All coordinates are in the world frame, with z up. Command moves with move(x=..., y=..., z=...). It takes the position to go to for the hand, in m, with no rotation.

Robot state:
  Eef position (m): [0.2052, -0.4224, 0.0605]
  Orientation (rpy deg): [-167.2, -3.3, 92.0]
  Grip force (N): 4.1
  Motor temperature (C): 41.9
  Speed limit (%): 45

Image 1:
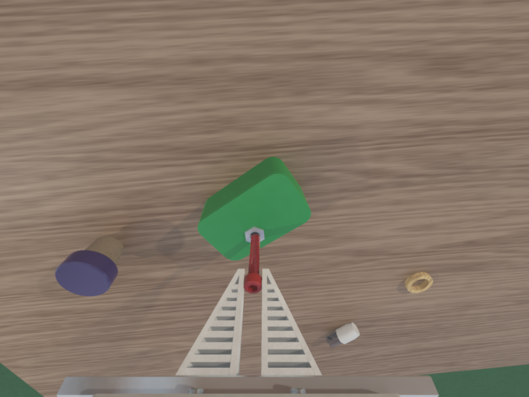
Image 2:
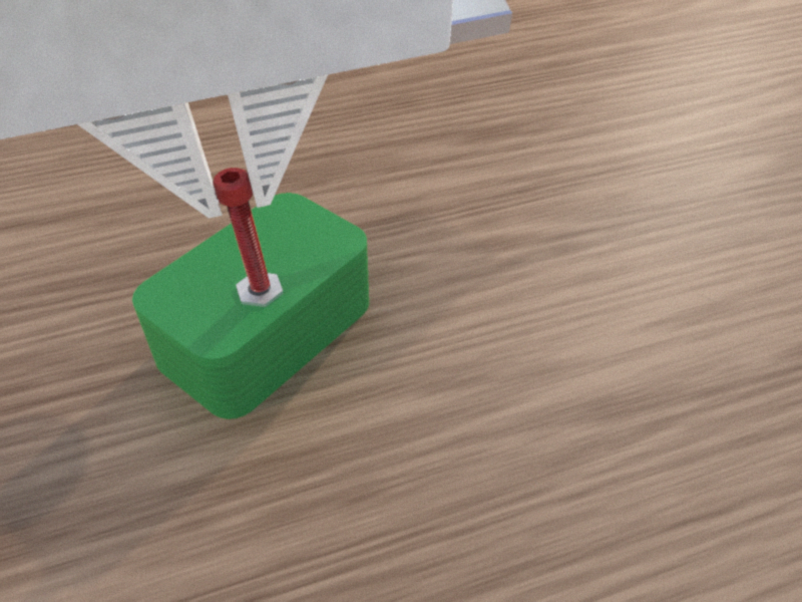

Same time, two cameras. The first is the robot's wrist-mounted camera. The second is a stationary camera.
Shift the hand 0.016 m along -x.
move(x=0.1892, y=-0.4224, z=0.0605)
